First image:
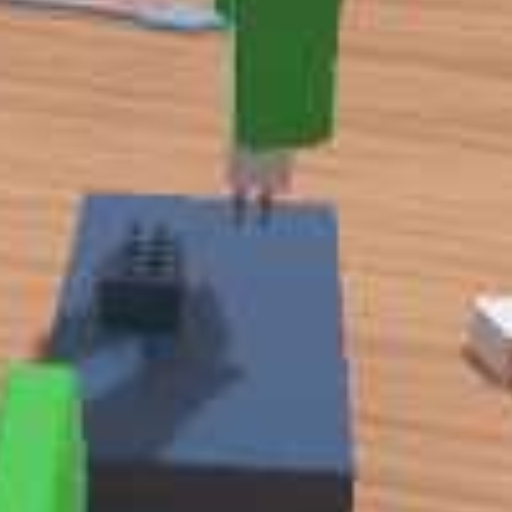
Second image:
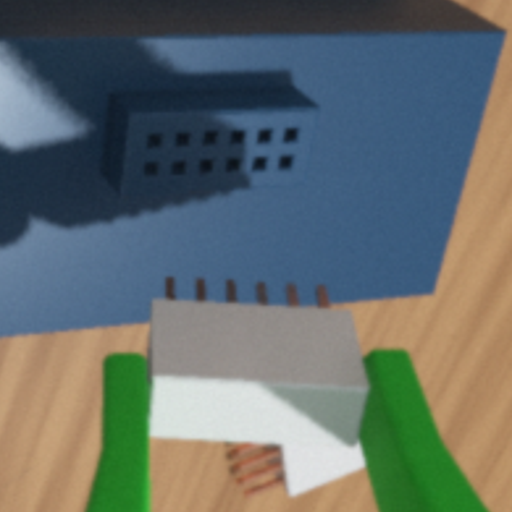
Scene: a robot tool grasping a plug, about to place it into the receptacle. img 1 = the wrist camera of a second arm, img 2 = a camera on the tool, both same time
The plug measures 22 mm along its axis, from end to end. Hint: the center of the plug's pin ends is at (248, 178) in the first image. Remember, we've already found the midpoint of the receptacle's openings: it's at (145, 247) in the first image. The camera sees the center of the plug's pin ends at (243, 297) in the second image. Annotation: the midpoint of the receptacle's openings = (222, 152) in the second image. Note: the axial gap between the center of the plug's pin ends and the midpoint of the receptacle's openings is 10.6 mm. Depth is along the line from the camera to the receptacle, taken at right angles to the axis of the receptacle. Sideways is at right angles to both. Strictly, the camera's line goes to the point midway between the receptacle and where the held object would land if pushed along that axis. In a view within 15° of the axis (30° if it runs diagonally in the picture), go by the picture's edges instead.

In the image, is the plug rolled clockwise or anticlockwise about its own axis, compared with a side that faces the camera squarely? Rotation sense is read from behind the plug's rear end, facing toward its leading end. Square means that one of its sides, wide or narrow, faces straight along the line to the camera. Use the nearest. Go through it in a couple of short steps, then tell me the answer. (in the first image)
Across its leading end, its midline runs from (231, 177) to (265, 179)
Square to the camera, that would run from (232, 175) to (265, 180)
So it's rolled about 7° anticlockwise
=> anticlockwise
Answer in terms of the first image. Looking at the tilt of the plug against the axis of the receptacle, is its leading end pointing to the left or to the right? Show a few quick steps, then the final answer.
Leading end at (248, 178)
10 mm back along its center line: (257, 119)
If it were straight, that would be at (252, 106)
The difference has a component of 4.8 px to the right
At about 7.63 px/mm, that's 4.8 / 7.63 = 0.6 mm
Its rear end leans asin(0.6 / 10) = 3° that way, so its leading end points to the left
=> left
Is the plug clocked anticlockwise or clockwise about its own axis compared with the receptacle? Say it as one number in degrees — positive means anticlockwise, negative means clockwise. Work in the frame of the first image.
3
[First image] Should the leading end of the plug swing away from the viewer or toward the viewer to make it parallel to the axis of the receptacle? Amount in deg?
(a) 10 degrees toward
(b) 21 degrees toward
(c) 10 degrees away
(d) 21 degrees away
b
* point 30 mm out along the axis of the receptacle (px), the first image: (152, 31)
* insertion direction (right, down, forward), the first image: [-0.05, 0.90, 0.44]
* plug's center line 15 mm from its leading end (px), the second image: (251, 373)
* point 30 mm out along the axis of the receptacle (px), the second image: (346, 274)
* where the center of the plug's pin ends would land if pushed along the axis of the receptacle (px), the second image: (206, 255)
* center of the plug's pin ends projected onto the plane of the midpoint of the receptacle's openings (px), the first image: (244, 252)
